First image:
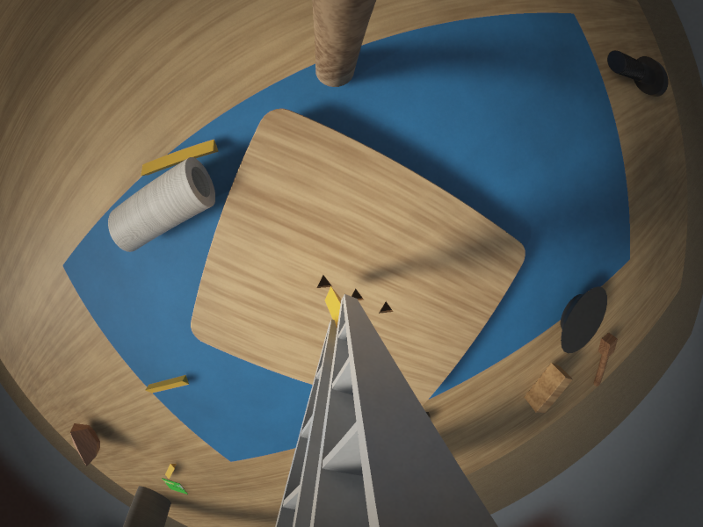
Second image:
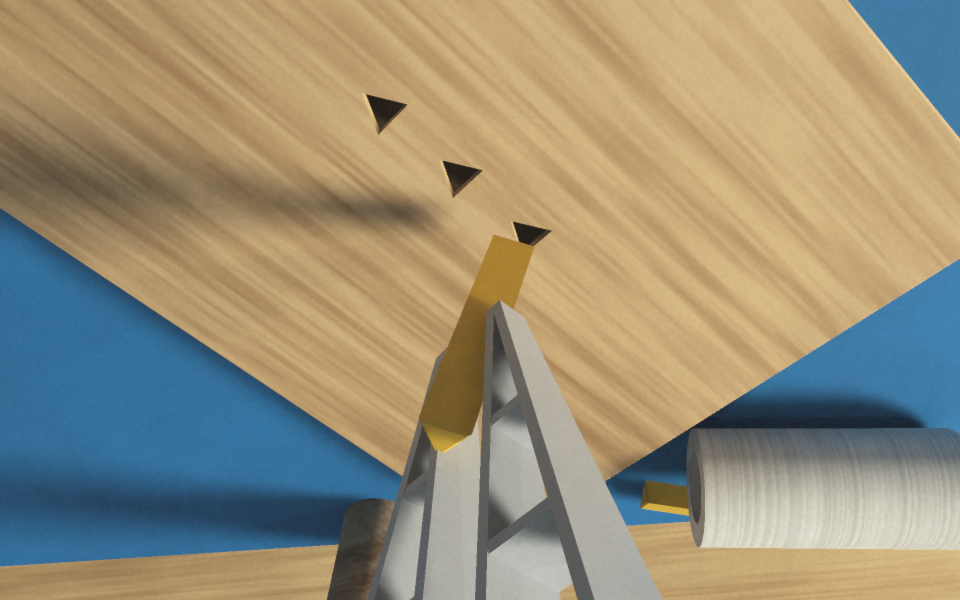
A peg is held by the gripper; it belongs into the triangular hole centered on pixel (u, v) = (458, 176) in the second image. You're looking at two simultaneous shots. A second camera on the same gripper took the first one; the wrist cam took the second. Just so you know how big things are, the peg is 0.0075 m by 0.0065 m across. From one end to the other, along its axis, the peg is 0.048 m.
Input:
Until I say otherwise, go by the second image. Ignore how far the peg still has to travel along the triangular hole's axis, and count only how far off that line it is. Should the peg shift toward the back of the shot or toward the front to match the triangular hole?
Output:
Toward the front

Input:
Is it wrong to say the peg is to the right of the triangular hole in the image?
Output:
No

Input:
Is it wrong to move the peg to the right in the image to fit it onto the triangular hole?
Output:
Yes

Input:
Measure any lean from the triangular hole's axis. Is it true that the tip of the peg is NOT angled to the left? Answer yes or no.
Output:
yes
